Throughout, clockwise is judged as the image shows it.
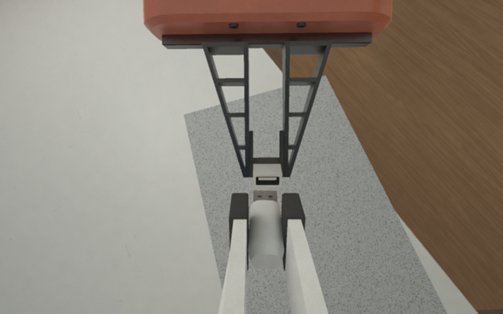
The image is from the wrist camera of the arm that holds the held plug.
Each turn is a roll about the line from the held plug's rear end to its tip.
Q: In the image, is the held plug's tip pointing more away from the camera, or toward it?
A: away
